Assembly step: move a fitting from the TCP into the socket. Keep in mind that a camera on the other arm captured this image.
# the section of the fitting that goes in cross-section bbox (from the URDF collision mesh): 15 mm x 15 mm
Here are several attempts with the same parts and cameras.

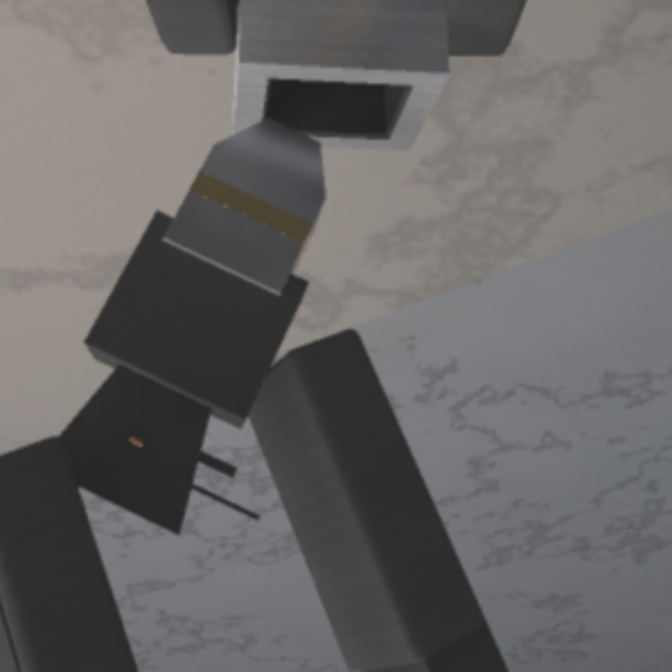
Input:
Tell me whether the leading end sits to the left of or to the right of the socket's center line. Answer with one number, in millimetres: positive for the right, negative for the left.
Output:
-5.3
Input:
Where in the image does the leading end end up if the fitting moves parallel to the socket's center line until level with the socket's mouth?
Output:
[292, 109]
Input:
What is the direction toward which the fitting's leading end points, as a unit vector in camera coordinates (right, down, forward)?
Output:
[0.40, -0.83, 0.39]

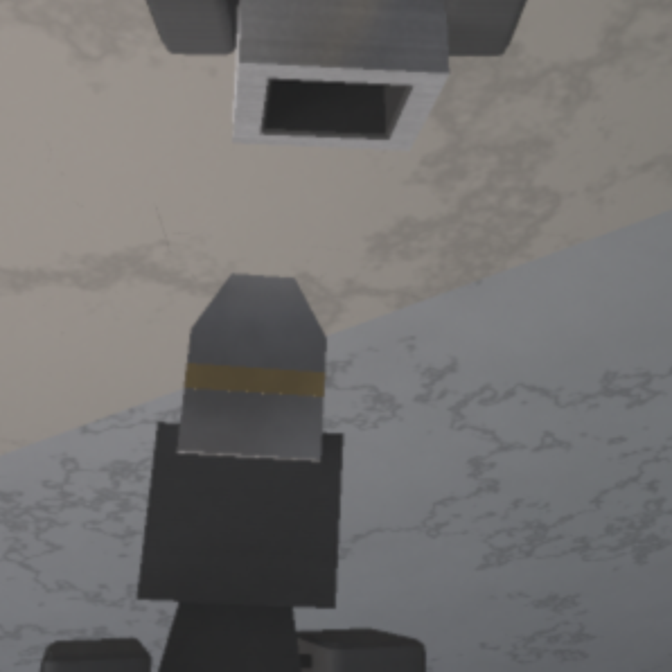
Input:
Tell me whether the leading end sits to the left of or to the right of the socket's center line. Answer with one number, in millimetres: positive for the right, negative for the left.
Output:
-8.6
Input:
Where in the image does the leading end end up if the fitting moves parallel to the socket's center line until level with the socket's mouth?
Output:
[266, 100]
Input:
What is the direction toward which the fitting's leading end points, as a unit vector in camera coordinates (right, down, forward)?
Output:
[0.05, -0.91, 0.41]

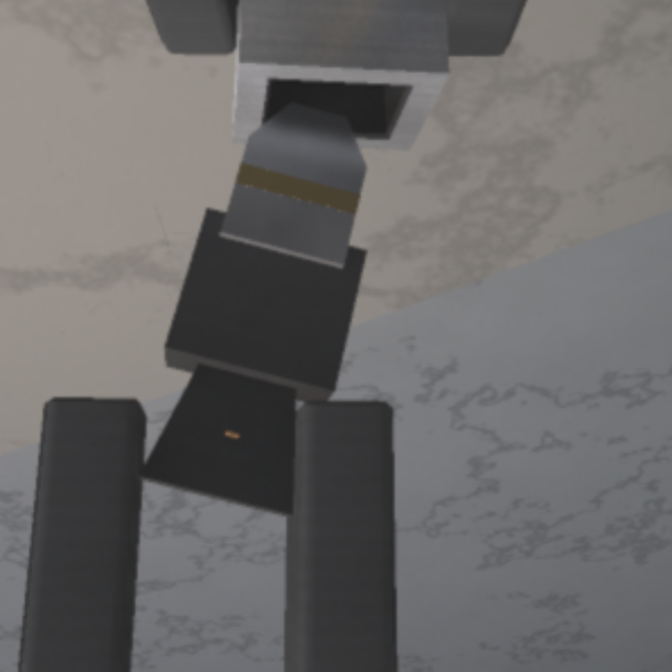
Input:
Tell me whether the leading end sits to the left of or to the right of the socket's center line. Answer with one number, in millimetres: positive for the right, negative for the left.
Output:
-2.2
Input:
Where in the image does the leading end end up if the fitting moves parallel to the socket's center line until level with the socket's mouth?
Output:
[315, 113]
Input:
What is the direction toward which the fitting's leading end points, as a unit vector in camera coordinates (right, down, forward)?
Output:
[0.22, -0.88, 0.42]

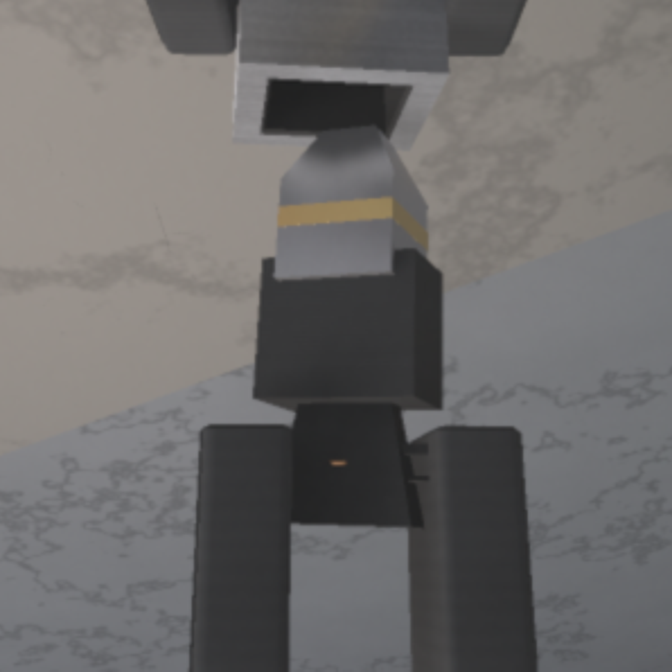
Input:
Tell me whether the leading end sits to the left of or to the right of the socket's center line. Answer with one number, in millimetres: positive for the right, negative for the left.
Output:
3.4
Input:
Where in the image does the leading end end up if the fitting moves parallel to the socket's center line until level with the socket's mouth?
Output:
[358, 119]
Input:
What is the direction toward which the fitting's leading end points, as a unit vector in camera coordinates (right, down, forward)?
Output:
[0.04, -0.92, 0.38]

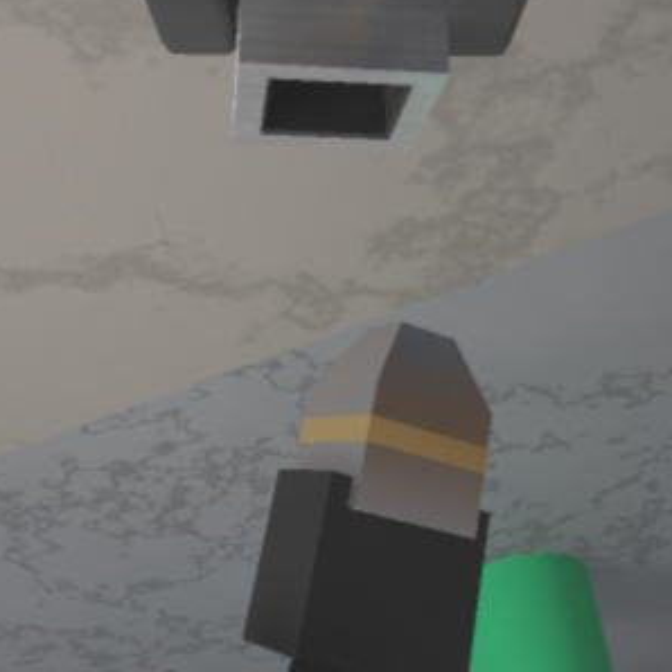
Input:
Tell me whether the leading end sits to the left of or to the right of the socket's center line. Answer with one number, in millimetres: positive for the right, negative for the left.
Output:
9.2
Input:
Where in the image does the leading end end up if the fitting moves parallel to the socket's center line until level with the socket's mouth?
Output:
[403, 94]
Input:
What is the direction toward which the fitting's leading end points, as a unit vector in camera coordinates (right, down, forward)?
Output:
[0.19, -0.90, 0.40]

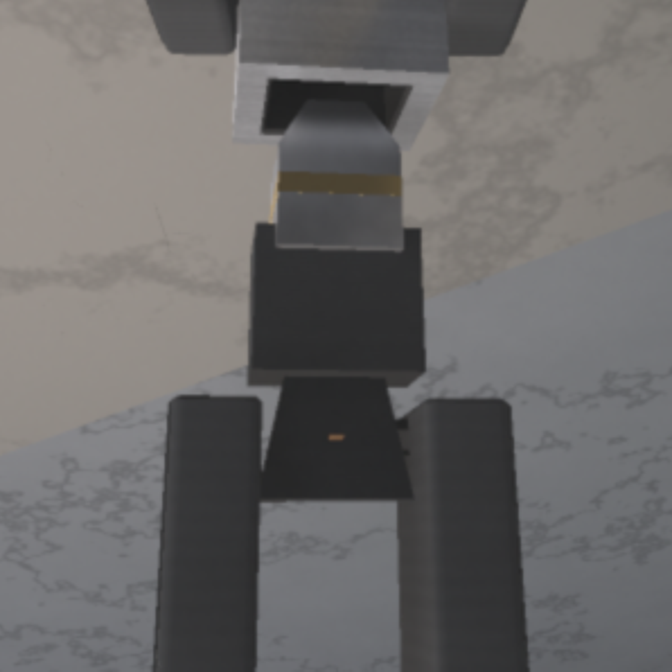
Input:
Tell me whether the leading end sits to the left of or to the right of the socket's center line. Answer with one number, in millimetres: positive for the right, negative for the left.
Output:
0.0
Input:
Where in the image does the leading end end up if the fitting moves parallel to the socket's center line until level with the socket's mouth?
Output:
[332, 111]
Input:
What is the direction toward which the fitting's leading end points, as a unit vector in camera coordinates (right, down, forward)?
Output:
[-0.01, -0.92, 0.39]

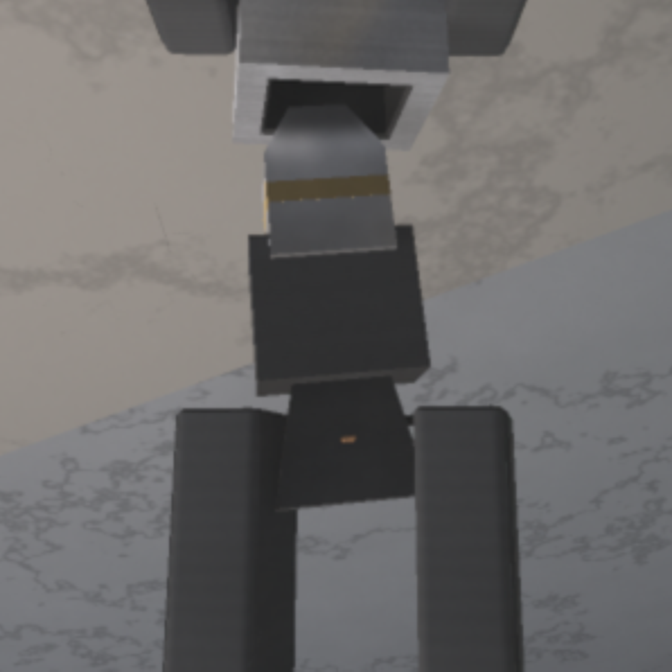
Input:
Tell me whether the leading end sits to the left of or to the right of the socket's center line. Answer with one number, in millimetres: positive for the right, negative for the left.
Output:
-2.3
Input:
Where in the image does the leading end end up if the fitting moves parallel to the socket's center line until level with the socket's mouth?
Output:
[315, 113]
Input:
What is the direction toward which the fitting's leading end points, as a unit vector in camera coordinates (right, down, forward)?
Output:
[-0.10, -0.92, 0.38]

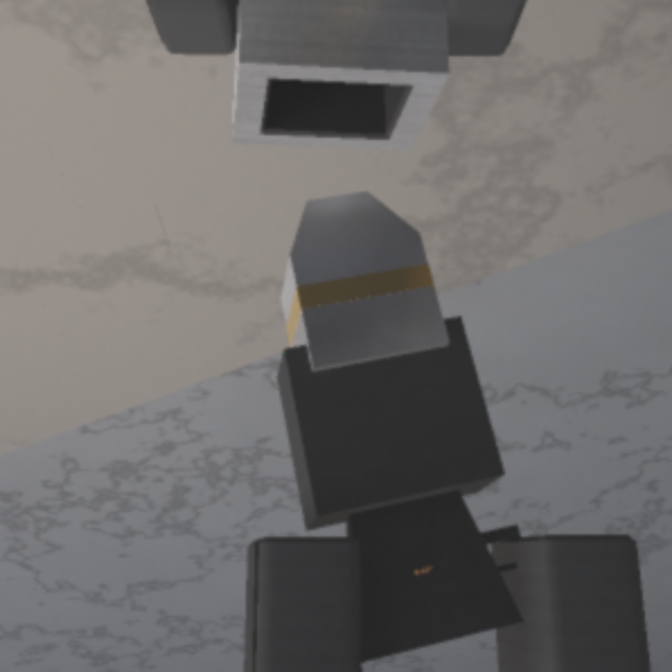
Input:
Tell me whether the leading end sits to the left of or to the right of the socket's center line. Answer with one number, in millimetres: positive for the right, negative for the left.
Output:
0.1
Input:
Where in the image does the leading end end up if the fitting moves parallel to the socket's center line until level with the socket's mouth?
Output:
[333, 93]
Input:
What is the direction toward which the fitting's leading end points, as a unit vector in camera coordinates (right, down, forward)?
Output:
[-0.22, -0.87, 0.43]
